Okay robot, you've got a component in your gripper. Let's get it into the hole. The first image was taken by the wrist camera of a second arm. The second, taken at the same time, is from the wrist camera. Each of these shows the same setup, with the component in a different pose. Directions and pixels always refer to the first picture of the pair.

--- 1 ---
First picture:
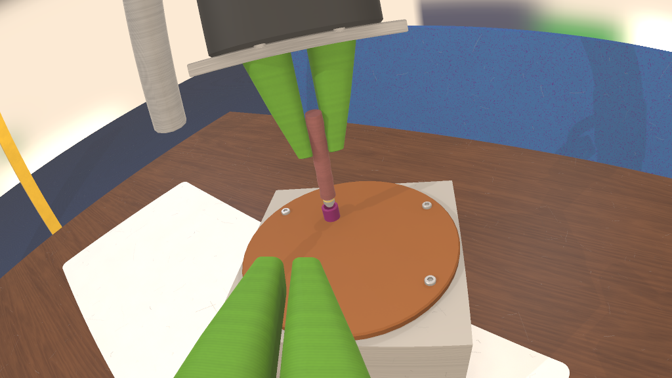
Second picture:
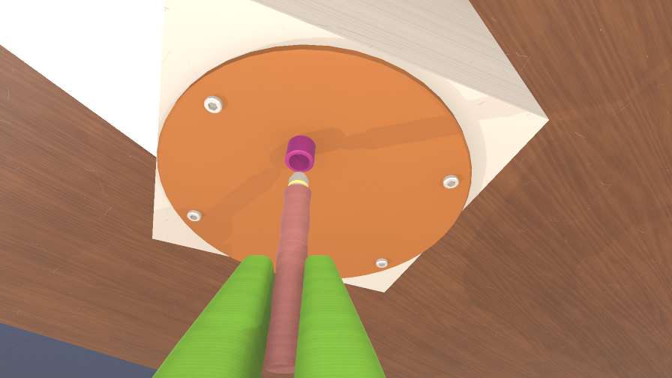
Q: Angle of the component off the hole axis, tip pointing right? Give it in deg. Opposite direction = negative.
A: -2.0
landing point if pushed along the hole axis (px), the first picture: (330, 208)
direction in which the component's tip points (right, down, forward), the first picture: [0.13, 0.76, 0.64]

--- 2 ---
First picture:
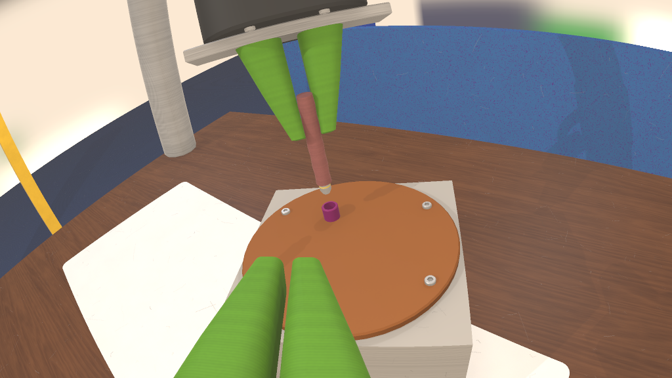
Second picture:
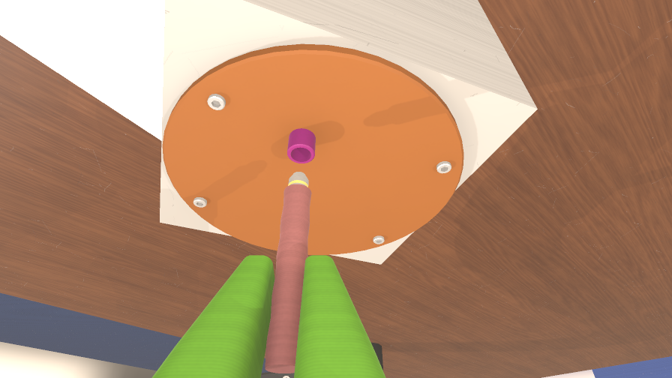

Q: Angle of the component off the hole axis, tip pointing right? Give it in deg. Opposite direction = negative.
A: 0.0
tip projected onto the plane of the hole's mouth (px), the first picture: (329, 205)
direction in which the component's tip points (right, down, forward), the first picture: [0.17, 0.81, 0.56]

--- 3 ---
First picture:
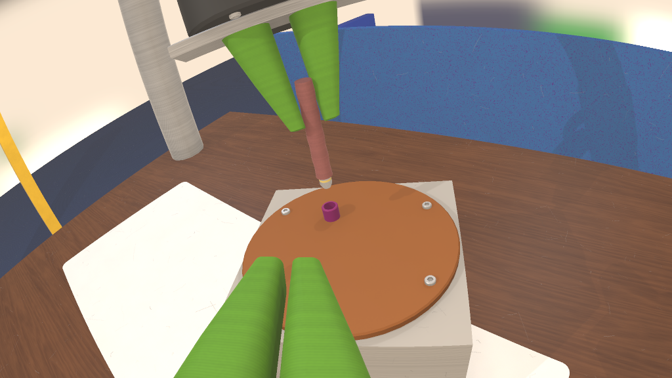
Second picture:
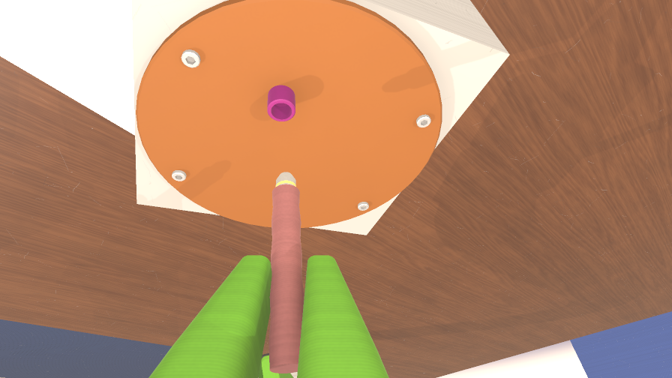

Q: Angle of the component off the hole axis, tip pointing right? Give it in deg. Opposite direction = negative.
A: 0.0
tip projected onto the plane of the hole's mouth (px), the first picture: (333, 216)
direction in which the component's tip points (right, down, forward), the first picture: [0.17, 0.81, 0.56]

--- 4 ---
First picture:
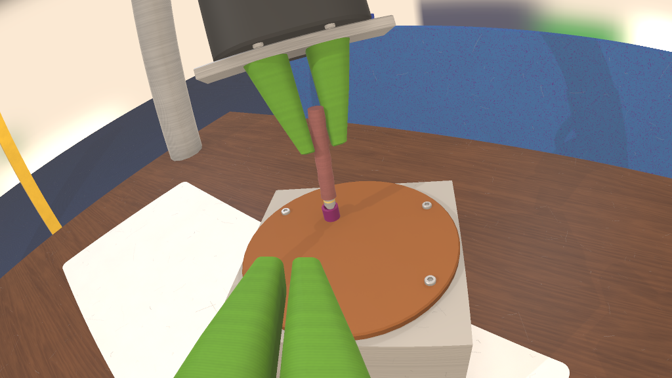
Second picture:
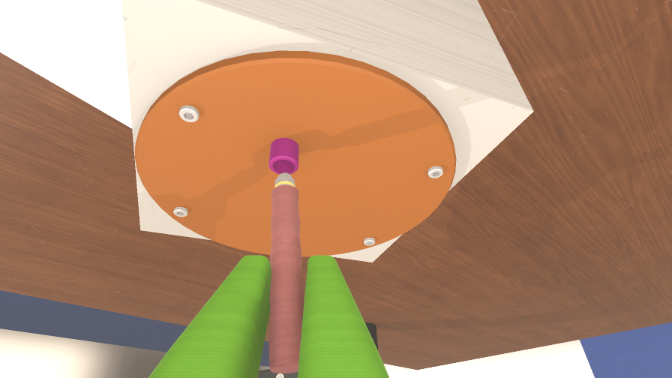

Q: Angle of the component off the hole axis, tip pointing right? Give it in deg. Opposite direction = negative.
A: -3.7
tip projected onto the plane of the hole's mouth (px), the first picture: (330, 209)
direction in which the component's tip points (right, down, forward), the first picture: [0.12, 0.86, 0.49]

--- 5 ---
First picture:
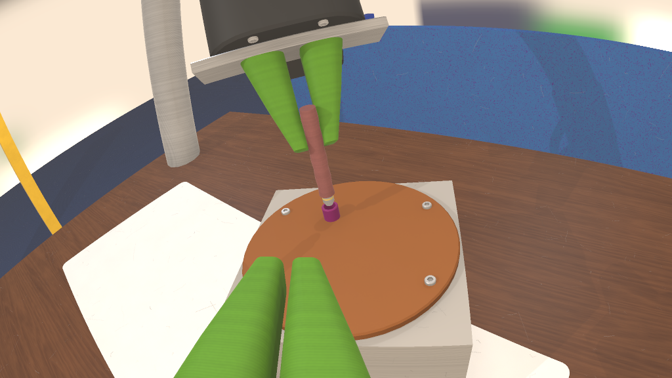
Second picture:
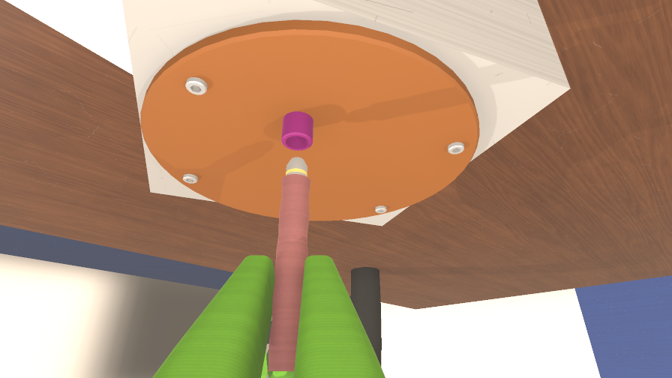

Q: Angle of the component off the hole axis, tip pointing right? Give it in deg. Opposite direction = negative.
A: 0.1
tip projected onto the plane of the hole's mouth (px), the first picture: (330, 209)
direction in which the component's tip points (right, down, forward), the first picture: [0.18, 0.81, 0.56]
